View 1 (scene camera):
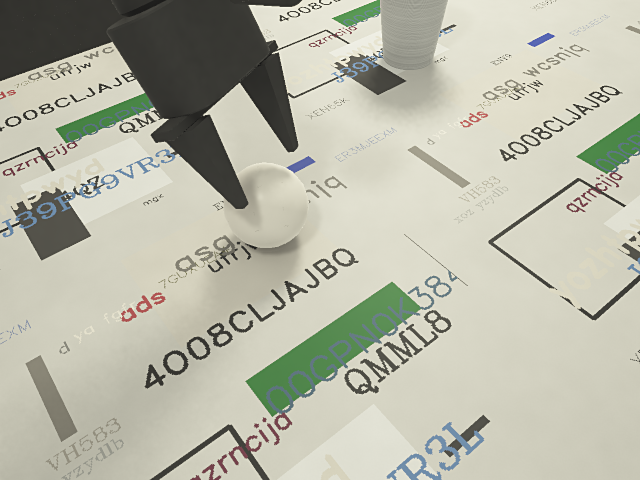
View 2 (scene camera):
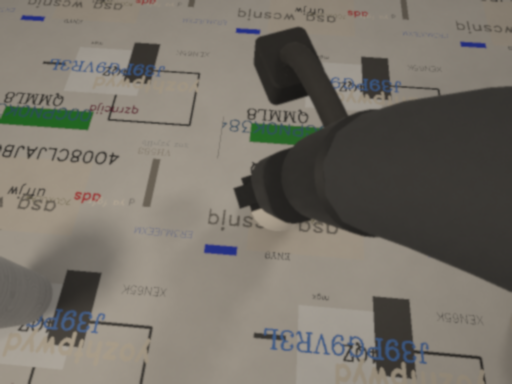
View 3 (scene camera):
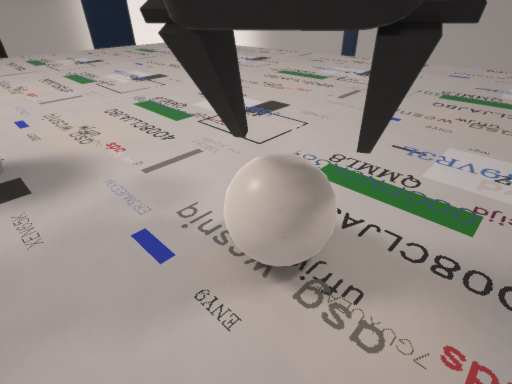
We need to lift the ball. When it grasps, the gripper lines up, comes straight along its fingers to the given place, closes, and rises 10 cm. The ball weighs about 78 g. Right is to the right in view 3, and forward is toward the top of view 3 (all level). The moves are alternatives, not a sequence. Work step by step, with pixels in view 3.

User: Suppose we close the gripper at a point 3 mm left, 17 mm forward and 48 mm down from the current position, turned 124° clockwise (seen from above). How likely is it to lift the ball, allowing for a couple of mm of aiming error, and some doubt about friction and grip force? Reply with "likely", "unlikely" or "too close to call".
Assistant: Open fingertips: [249, 215] and [318, 185]
Their height above the table: 21 mm
Way in: a finger hits the ball at [239, 173].
Answer: unlikely

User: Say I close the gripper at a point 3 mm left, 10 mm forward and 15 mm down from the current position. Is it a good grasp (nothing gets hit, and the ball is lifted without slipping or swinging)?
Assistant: Open fingertips: [242, 152] and [341, 166]
Their height above the table: 53 mm
Way in: clear.
The fingers overlap it by 9 mm from their tips.
They meet a corner or a slope.
That's too steep for friction to hold.
Answer: No.

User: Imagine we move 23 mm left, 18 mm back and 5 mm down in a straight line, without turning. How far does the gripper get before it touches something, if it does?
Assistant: Path of the gripper's tip: [298, 141] to [254, 166]
Height above the table: 69 mm to 64 mm
Nothing is in the way.
Answer: All the way

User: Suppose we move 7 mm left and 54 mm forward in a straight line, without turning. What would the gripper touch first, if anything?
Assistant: Path of the gripper's tip: [298, 141] to [278, 110]
Height above the table: 69 mm to 69 mm
Nothing is in the way.
Answer: Nothing

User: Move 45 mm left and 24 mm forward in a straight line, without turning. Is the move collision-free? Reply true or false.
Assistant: Path of the gripper's tip: [298, 141] to [217, 126]
Height above the table: 69 mm to 69 mm
Nothing is in the way.
Answer: true
